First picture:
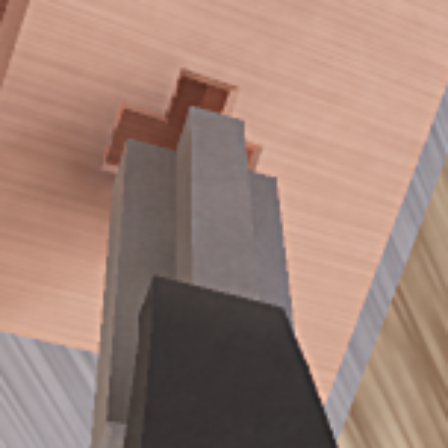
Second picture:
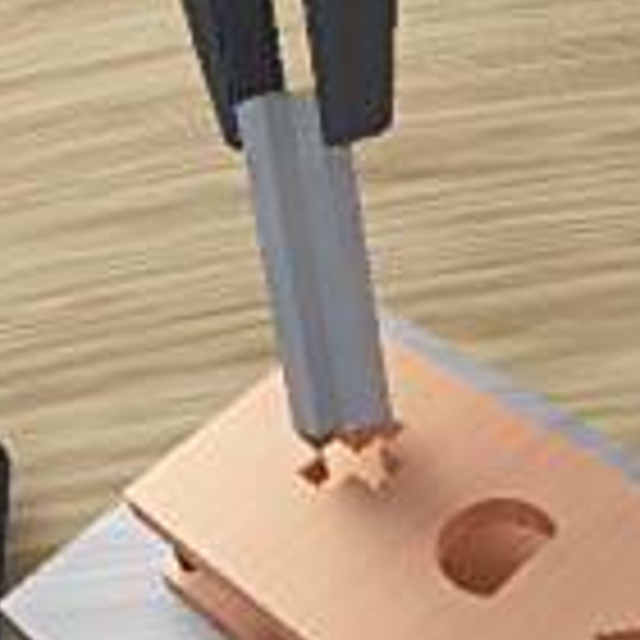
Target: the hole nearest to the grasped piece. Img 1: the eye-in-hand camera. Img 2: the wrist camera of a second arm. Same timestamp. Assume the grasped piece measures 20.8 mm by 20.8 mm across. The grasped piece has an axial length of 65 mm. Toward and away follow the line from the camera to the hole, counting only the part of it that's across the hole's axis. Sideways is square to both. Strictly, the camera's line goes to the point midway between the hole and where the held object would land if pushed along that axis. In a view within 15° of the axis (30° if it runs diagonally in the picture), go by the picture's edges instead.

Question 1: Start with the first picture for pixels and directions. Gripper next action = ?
Tilt the grasped piece's back end 23° up in the image and 15° away from the camera, pivoting on its tip. Turn it 8° clockwise, as seen from its back end. Move the grasped piece 2 mm up in the image and 1 mm away from the camera. Then push it straight in.
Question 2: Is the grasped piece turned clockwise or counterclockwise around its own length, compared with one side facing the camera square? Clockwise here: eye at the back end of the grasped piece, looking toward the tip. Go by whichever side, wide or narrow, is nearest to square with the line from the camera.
Clockwise
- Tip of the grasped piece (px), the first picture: (194, 179)
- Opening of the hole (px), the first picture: (183, 157)
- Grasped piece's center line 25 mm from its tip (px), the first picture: (196, 272)
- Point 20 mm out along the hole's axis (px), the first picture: (247, 191)
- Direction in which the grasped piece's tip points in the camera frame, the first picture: [0.00, -0.53, 0.85]
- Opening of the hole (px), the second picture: (351, 449)
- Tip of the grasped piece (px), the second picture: (342, 418)
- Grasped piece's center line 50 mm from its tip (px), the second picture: (301, 171)
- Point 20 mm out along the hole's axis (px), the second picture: (334, 378)
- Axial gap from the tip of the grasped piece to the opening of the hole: 7 mm
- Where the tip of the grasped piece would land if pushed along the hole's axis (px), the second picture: (348, 442)
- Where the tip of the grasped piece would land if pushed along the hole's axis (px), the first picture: (173, 167)
